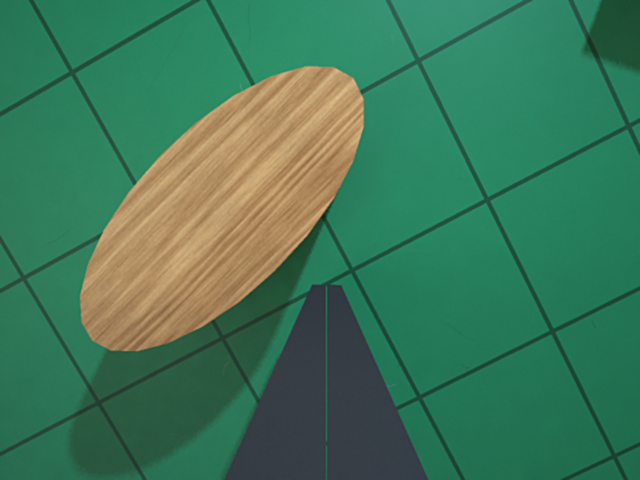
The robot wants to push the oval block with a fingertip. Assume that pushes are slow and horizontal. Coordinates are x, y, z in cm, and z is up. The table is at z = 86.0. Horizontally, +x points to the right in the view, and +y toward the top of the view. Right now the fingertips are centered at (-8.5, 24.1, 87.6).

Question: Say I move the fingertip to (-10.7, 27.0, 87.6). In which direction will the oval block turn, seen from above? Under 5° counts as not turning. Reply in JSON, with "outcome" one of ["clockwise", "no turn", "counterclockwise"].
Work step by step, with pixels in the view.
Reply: The push goes from (326, 302) to (260, 216).
In the view, it goes mostly up.
The center of mass is at (236, 212).
The push's line passes right of the center of mass.
Pushing up, right of the center of mass, turns it counterclockwise.
Answer: {"outcome": "counterclockwise"}
